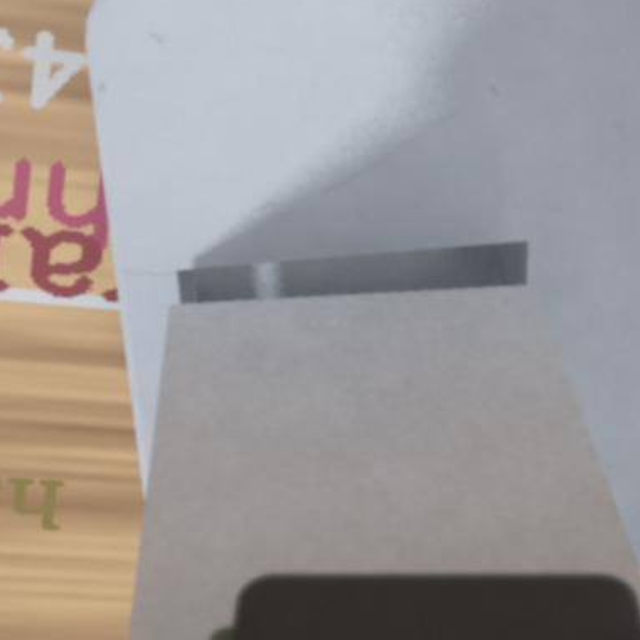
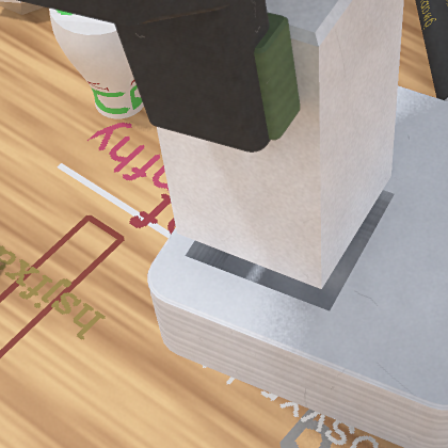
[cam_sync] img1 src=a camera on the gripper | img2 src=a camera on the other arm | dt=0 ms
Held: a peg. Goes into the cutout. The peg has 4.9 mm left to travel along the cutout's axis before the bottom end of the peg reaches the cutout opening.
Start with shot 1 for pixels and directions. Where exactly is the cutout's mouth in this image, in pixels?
(360, 396)
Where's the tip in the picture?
(354, 433)
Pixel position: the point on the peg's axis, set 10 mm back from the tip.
(363, 511)
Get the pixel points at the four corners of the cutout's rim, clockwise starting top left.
(176, 270), (528, 240), (520, 507), (205, 540)
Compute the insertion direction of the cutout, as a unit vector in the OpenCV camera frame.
[-0.12, -0.39, 0.91]
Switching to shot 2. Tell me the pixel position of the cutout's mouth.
(291, 224)
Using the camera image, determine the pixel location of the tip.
(285, 208)
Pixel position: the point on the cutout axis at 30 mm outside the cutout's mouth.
(286, 119)
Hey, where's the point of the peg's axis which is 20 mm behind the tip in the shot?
(281, 135)
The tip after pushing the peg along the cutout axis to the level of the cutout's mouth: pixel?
(286, 223)
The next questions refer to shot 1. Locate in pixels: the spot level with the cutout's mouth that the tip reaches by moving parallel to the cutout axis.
(350, 399)
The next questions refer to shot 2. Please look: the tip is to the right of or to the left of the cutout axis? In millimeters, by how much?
1 mm left
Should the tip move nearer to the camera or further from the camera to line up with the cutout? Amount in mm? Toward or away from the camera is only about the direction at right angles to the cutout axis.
0 mm
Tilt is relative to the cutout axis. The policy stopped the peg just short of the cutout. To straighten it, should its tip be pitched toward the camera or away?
Its tip should be pitched away from the camera.
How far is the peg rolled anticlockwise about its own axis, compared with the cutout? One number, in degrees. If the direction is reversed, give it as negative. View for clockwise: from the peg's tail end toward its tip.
-1
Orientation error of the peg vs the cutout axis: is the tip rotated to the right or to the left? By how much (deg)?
0°
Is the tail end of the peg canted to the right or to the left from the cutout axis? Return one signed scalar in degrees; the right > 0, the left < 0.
0
